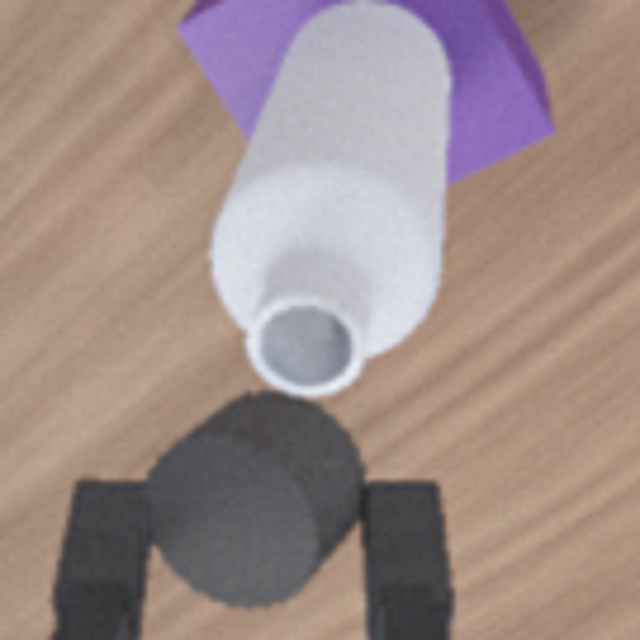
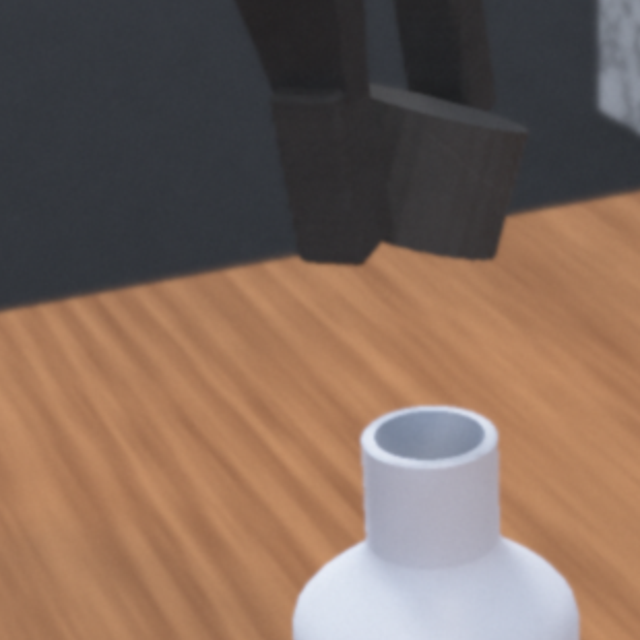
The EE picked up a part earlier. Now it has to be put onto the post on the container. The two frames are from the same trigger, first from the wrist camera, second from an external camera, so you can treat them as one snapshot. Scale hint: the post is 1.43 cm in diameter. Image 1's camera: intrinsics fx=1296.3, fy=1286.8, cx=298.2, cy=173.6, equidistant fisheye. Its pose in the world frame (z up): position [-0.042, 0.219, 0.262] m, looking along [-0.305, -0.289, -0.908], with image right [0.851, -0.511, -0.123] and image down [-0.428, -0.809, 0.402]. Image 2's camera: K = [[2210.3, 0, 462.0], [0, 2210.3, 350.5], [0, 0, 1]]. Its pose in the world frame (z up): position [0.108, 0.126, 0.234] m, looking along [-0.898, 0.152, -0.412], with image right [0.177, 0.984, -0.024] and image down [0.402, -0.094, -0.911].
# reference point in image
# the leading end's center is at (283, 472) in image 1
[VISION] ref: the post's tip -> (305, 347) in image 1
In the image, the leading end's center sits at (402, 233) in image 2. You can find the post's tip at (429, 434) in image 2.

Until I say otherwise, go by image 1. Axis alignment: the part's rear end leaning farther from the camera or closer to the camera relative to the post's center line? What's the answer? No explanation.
Closer
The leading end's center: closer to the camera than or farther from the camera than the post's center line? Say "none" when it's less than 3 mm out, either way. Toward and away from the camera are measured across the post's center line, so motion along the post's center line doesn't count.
none
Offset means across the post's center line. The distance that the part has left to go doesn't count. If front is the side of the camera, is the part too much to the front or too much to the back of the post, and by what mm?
Too much to the back, 2.0 mm.
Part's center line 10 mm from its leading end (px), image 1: (241, 511)
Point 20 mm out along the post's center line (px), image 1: (283, 443)
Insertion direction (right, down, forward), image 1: [0.12, -0.40, 0.91]
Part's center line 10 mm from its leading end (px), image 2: (427, 136)
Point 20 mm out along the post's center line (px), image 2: (423, 257)
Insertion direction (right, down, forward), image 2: [0.02, 0.91, 0.41]
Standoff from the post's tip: 22.6 mm
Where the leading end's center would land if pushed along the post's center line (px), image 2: (410, 433)
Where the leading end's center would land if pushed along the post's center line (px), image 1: (308, 361)
